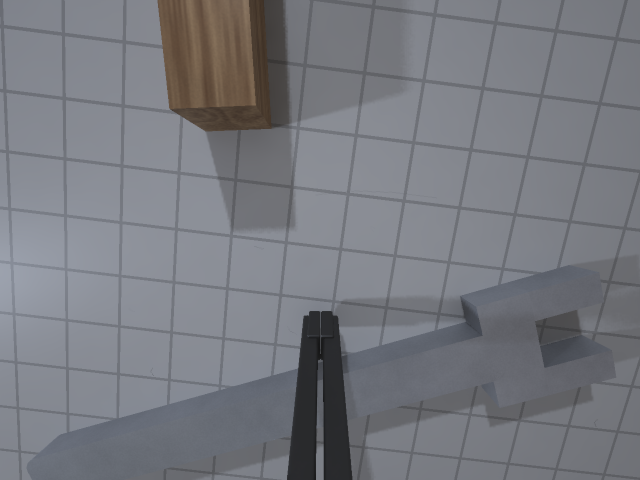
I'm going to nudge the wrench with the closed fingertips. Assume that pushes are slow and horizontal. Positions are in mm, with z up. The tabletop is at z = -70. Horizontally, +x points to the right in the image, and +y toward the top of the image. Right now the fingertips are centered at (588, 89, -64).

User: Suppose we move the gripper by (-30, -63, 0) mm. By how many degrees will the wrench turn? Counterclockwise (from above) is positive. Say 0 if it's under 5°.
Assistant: 13

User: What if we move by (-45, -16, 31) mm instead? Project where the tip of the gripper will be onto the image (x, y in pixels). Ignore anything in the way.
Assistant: (204, 397)

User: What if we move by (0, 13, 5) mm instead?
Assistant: (320, 299)
